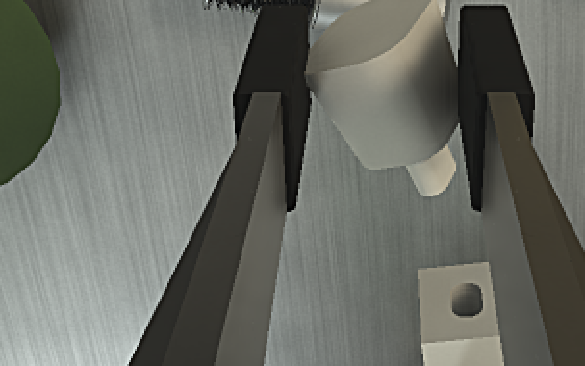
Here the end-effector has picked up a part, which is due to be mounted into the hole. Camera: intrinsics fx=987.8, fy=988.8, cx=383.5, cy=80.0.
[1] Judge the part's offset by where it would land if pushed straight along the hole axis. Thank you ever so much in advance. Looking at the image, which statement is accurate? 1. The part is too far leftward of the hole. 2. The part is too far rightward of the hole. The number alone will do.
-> 1
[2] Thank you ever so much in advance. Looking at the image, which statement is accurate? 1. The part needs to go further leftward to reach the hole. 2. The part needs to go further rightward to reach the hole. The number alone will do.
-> 2
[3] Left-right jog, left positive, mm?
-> -2.5 mm
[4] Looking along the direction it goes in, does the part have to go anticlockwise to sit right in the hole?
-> Yes
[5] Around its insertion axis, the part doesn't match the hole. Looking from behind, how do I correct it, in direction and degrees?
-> Counter-clockwise by 23.8°
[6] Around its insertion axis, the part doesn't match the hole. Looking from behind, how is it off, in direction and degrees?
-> Clockwise by 23.8°
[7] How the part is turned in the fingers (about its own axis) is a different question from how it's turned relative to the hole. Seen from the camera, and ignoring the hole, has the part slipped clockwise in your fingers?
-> Yes
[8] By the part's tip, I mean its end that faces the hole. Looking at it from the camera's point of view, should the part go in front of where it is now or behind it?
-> behind
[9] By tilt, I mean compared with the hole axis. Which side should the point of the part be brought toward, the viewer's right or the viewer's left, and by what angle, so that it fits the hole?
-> The viewer's left, 16.4°
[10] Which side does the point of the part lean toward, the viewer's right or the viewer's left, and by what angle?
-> The viewer's right, 16.4°
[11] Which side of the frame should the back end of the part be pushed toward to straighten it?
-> Right
